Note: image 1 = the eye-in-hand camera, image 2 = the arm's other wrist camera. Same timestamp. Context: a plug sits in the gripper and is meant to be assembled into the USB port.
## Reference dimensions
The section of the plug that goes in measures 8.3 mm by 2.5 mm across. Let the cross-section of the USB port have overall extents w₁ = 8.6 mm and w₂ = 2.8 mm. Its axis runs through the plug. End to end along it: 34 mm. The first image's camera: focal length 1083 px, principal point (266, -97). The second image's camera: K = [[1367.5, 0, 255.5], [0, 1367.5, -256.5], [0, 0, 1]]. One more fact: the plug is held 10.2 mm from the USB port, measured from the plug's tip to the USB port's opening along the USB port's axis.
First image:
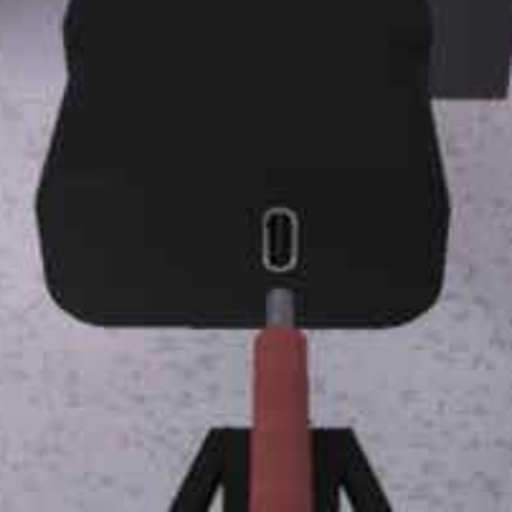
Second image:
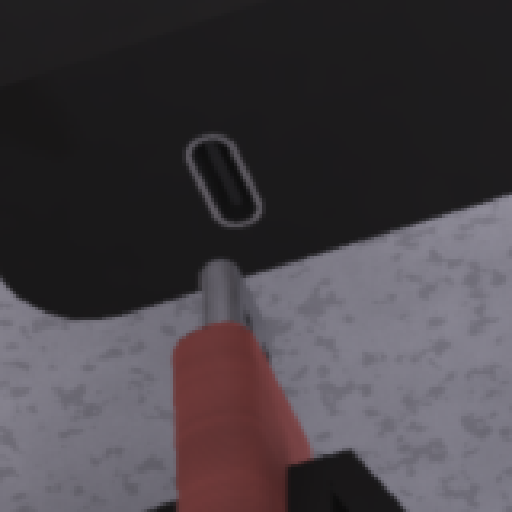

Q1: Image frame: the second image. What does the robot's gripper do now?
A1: It's lined up and straight, so guide it straight in.
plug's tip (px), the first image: (280, 315)
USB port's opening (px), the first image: (279, 239)
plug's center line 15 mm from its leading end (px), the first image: (280, 452)
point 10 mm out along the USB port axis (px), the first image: (279, 313)
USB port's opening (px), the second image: (224, 181)
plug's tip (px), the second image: (234, 300)
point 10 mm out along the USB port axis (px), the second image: (235, 298)
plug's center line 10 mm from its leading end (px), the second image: (247, 442)
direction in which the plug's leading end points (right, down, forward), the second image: [-0.09, -0.47, 0.88]
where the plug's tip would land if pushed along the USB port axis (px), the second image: (223, 181)
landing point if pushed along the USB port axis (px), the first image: (280, 240)
